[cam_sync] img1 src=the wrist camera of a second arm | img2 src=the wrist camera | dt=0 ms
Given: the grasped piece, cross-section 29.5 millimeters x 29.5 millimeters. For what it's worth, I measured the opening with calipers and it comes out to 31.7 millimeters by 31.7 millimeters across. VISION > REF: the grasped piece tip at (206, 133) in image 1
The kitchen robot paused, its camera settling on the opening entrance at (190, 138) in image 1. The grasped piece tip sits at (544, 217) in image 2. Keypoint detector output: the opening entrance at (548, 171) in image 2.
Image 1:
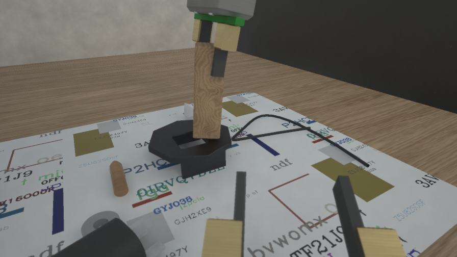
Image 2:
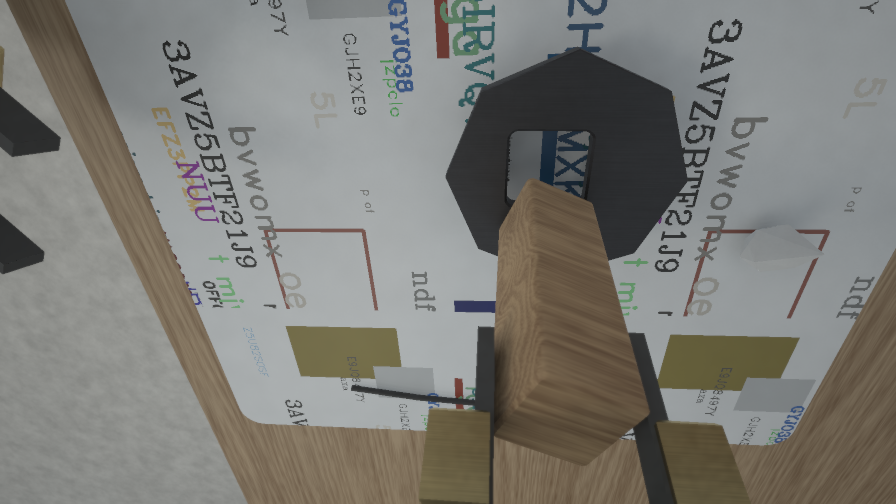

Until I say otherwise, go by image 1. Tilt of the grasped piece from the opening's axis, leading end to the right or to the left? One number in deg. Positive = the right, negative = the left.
-5
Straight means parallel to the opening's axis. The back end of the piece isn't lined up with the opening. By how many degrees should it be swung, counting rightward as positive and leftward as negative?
-5°
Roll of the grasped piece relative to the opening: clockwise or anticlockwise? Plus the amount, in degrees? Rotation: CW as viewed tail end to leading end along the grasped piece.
clockwise, 23°
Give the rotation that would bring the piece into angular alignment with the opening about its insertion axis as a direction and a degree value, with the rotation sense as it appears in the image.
anticlockwise 23 deg
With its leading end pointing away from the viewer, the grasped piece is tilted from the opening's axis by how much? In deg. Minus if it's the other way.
0
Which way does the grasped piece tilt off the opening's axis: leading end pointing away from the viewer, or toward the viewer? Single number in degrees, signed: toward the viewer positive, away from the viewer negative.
0
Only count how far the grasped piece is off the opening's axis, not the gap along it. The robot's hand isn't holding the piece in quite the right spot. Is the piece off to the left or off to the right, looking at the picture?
It's off to the right.
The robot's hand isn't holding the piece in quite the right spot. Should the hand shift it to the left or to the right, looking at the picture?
It should shift it to the left.
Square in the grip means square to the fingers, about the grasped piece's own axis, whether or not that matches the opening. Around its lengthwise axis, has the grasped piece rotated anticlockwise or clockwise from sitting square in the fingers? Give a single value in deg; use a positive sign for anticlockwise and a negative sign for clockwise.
-23
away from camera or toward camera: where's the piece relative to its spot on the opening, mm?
away from camera, 7.1 mm
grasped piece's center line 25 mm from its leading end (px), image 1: (207, 112)
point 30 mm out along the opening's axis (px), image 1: (188, 114)
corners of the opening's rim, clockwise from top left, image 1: (171, 136), (197, 130), (209, 141), (181, 148)
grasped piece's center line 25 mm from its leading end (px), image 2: (548, 252)
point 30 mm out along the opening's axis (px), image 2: (557, 203)
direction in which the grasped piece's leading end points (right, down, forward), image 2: [0.11, -0.59, 0.80]
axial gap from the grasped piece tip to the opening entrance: 2.2 mm
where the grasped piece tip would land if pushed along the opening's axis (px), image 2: (544, 215)
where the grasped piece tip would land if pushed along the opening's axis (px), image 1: (206, 134)
